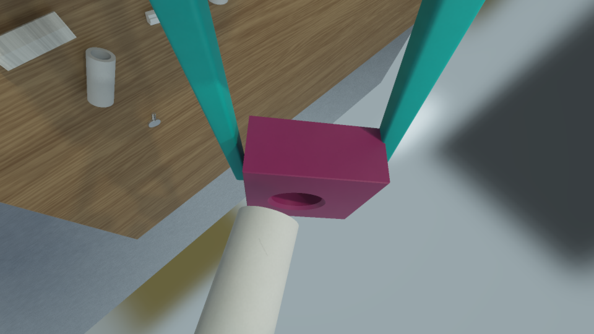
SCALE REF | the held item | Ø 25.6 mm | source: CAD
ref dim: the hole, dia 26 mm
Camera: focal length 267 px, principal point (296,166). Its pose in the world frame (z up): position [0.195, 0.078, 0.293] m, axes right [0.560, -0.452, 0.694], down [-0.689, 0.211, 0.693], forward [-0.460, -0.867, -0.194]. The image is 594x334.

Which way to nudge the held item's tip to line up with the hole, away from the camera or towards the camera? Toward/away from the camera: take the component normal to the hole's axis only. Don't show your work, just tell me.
Away
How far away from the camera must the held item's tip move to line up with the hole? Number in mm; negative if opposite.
+22.8
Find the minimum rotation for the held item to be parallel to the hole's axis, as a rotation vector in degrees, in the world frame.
[11, 5, 3]
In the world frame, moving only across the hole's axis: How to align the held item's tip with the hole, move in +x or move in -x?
-x
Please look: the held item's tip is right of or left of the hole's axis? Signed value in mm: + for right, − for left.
-12.4
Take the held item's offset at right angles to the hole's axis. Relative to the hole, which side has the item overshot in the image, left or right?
Left
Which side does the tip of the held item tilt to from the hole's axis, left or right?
Right
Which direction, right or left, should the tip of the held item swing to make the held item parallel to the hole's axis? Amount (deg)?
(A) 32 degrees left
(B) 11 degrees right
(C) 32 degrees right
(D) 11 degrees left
D
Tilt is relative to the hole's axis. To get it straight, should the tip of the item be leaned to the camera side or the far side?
Lean it 5° to the camera side.
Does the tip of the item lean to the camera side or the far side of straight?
It leans to the far side, by 5°.
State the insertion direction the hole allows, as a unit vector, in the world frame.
[0.45, -0.57, -0.69]
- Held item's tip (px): (268,219)
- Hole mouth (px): (296,202)
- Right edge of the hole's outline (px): (321,203)
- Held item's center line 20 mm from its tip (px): (253,269)
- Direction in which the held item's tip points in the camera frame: [0.22, -0.84, 0.50]
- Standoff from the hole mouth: 14.8 mm
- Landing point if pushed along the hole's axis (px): (271,185)
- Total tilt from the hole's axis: 13 degrees
